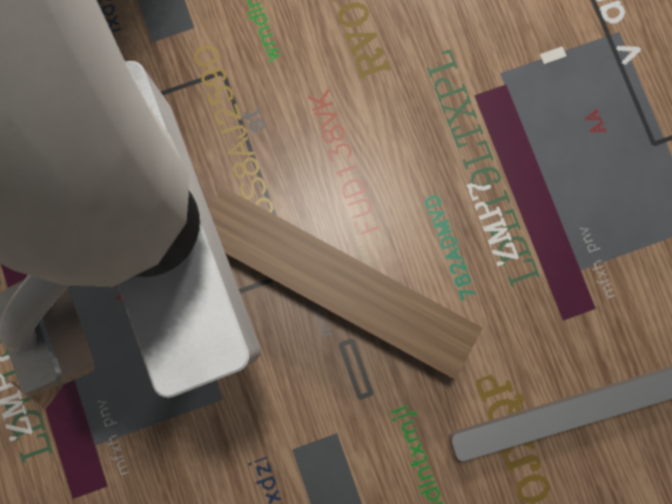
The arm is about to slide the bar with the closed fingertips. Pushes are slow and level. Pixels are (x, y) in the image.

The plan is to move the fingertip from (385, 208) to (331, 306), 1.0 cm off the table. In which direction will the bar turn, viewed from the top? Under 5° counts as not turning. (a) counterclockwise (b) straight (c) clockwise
c
